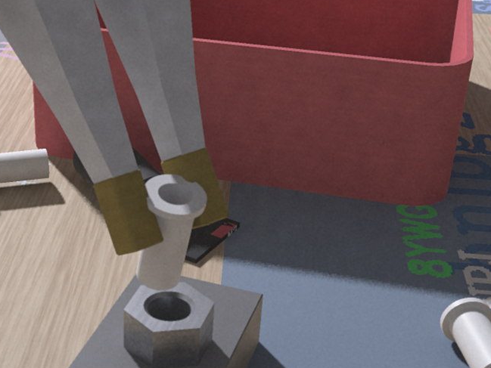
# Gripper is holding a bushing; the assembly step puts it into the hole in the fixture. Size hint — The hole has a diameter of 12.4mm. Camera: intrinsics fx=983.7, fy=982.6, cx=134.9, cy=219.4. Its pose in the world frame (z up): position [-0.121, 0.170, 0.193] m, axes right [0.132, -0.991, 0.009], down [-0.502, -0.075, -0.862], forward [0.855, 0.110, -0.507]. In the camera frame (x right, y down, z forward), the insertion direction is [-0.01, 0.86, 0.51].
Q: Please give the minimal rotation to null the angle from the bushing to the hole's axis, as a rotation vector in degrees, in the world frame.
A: [-9, 8, 0]

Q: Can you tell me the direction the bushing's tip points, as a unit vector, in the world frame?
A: [0.14, 0.15, -0.98]

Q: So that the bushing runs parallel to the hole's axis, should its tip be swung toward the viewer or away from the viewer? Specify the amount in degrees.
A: toward, 9°

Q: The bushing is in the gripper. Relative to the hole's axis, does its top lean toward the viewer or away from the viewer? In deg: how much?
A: toward, 9°

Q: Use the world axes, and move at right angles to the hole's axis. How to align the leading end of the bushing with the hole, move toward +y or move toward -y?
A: -y

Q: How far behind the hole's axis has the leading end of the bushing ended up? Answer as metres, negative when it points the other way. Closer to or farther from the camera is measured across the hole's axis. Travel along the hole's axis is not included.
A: -0.0030

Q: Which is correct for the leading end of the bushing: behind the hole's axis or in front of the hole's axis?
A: in front

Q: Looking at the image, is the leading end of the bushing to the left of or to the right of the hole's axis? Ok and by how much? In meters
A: left, 0.0034 m

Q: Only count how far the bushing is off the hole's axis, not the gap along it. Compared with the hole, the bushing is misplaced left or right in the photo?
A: Left

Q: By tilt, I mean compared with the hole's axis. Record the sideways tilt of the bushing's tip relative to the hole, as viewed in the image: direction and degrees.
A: Left, 8°

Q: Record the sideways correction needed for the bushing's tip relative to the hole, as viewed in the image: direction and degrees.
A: Right, 8°

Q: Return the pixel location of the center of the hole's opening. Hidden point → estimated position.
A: (169, 305)

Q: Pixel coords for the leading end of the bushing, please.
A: (158, 275)

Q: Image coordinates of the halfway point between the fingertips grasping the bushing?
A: (174, 235)

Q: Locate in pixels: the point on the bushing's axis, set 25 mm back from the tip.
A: (173, 204)

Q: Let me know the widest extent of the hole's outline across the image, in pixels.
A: 44 px

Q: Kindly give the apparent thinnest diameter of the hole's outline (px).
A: 25 px

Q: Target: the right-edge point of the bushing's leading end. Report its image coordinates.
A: (179, 278)

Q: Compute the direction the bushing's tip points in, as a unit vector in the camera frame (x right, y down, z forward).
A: [-0.14, 0.76, 0.63]

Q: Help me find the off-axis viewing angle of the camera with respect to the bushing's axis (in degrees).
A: 48°

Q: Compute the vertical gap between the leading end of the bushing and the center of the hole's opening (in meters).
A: 0.0123 m

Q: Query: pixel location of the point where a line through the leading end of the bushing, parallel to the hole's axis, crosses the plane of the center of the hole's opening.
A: (157, 311)

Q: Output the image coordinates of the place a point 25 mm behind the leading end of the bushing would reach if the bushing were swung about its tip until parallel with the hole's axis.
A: (160, 194)

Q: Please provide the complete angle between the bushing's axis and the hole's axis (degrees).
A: 12°
